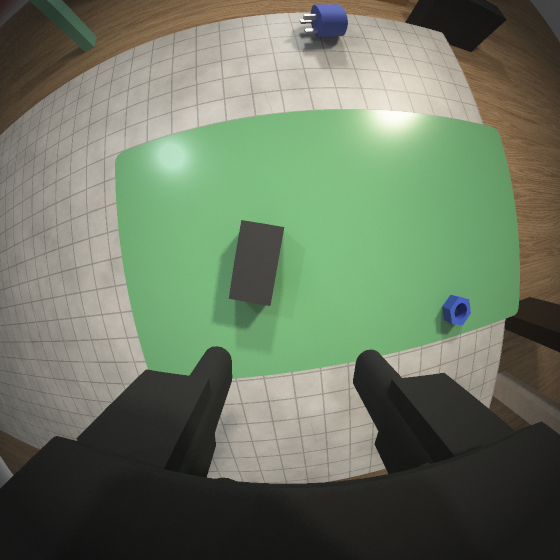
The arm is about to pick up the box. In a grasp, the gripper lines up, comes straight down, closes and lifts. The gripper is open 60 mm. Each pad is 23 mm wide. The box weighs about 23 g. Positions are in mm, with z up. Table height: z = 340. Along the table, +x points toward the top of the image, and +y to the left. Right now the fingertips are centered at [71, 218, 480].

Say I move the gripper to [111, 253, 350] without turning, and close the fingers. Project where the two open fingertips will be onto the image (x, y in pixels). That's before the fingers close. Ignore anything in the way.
[218, 265] and [280, 268]

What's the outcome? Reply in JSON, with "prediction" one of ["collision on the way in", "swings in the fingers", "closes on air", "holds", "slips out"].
{"prediction": "holds"}
